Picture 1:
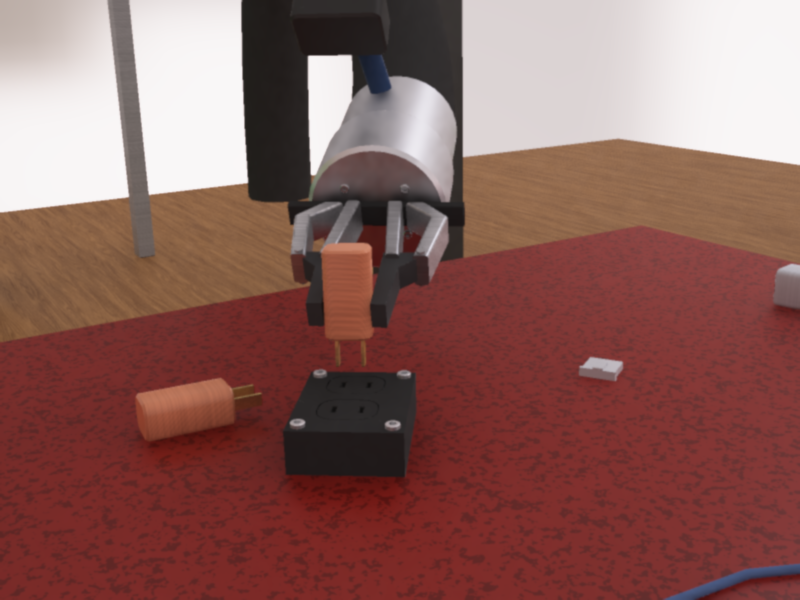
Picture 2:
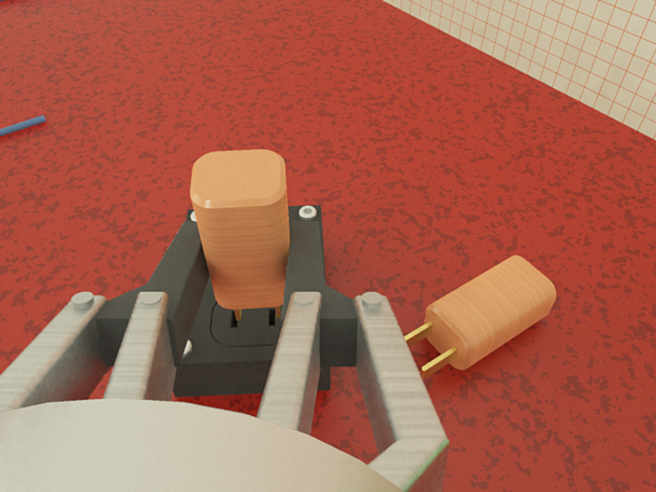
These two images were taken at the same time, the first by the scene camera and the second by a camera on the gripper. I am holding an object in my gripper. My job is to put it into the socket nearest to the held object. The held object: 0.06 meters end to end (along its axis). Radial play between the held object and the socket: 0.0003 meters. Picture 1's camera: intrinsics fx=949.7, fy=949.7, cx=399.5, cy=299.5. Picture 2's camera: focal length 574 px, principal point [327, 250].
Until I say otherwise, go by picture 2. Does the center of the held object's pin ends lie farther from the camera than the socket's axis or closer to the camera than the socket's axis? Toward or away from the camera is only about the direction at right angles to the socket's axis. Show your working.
Picture 2: bottom at [258, 311], socket at [253, 317]
Picture 1: bottom at [351, 365], socket at [356, 384]
Let g be the gap along the axis, d the offset away from picture 2's camera, and s the offset to the right in picture 2
s ≈ 2.1 mm
In picture 2 it looks 1.6 mm out along the axis: 0.59 g + 0.81 d - 0.01 s = 1.6
In picture 1 it looks 9.6 mm out along the axis: 0.93 g - 0.38 d = 9.6
Solving: g = 8.6 mm, d = -4.3 mm
Answer: Closer

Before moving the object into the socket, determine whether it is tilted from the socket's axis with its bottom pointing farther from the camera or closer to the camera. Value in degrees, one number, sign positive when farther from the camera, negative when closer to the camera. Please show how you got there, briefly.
If it were straight, the object would be seen about 37° from end-on
It's seen about 35° from end-on
Its upper end leans 37 - 35 = 2° closer to the camera, so its bottom points farther from the camera
Answer: +2
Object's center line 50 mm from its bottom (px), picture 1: [347, 266]
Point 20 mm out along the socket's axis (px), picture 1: [354, 346]
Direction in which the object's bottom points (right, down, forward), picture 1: [0.02, 0.96, 0.26]
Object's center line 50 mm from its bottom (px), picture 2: [242, 202]
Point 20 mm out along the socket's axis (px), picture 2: [247, 280]
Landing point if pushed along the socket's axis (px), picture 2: [261, 327]
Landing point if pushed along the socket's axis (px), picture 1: [351, 381]
